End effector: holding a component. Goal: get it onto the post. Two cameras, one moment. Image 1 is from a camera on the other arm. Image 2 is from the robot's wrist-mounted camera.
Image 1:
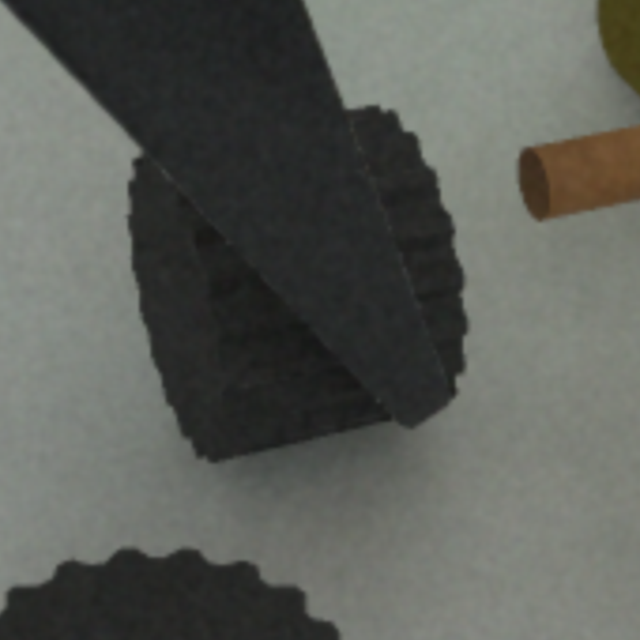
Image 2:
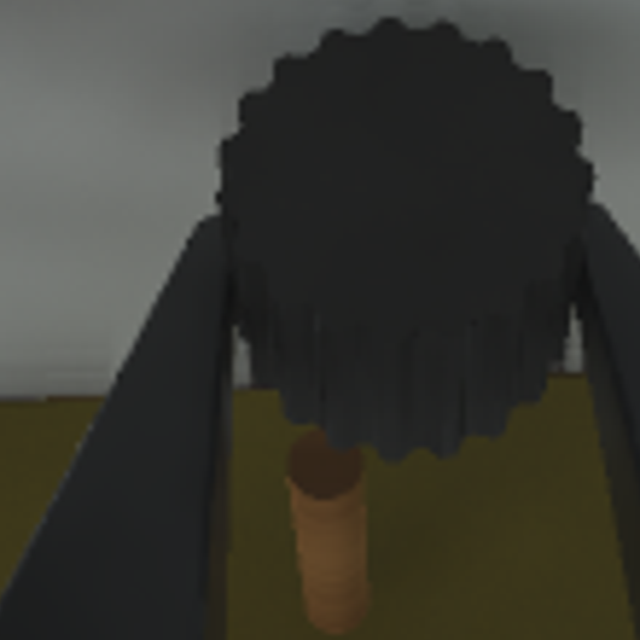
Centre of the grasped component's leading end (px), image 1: (404, 257)
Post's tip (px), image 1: (533, 184)
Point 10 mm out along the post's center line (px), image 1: (409, 210)
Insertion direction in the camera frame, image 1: [0.96, -0.22, 0.19]
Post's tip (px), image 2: (325, 463)
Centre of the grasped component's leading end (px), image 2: (403, 306)
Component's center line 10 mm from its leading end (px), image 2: (404, 239)
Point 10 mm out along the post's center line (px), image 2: (320, 408)
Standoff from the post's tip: 7.5 mm
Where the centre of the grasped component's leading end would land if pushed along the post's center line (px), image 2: (403, 351)
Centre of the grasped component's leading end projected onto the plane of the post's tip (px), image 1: (493, 238)

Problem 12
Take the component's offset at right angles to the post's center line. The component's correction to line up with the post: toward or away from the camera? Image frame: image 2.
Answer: Toward

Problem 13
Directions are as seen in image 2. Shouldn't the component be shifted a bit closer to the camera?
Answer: Yes

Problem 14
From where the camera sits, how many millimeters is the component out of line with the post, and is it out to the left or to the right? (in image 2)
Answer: 6.1 mm, to the right

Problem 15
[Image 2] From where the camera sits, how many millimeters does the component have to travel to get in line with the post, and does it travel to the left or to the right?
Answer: 6.1 mm, to the left
